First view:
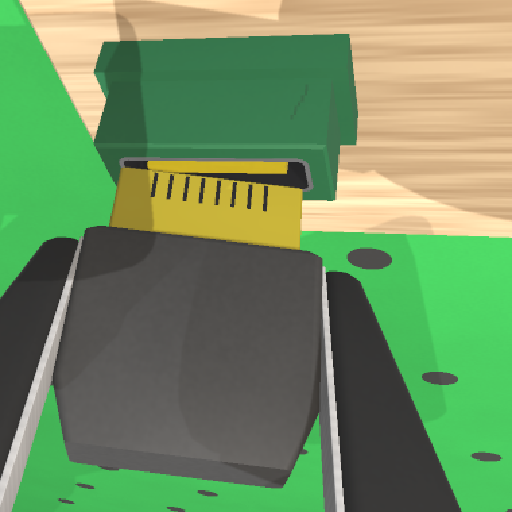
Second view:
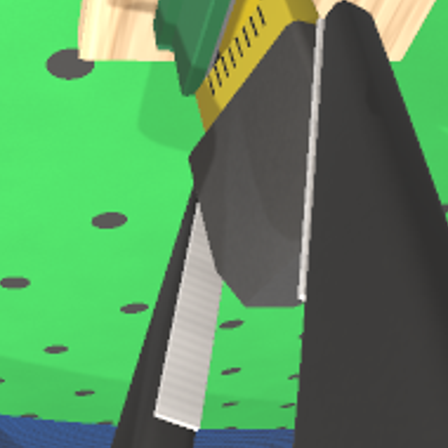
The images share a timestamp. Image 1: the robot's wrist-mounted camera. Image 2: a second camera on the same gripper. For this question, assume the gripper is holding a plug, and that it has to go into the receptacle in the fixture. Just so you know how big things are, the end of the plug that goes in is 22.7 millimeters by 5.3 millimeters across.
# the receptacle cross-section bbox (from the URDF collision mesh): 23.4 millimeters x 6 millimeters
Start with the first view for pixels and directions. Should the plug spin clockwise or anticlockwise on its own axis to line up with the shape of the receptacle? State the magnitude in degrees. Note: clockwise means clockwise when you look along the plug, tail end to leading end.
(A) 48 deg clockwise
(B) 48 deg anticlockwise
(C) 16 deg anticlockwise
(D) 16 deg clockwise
C
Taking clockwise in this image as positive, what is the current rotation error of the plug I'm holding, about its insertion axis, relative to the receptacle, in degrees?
+16°
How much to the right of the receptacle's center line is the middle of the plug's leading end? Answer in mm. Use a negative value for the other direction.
-0.2
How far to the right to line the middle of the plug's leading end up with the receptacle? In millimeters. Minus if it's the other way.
0.2
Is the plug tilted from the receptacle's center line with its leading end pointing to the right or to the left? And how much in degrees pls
Left, 3 deg
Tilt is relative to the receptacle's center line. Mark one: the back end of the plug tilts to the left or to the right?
right
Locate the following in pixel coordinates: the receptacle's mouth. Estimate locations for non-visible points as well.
(214, 174)
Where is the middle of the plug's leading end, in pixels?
(210, 187)
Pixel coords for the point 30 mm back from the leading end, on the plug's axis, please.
(180, 434)
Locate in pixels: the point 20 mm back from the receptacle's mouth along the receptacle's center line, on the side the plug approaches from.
(187, 322)
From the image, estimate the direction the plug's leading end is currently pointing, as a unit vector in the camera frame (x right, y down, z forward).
[0.10, -0.79, 0.60]
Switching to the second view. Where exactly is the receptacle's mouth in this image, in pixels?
(246, 31)
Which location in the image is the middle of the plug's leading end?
(248, 43)
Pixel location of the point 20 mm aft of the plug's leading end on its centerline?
(289, 165)
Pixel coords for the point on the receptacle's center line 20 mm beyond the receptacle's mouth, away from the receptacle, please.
(280, 155)
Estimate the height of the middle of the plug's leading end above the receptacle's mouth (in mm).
1.9 mm
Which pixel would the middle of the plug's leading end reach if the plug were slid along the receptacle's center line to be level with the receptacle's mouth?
(245, 32)
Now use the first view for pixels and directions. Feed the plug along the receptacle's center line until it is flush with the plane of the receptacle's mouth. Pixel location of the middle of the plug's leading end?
(212, 174)
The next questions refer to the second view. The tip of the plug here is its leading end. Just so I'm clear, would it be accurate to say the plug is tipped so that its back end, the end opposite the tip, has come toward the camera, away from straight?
Yes
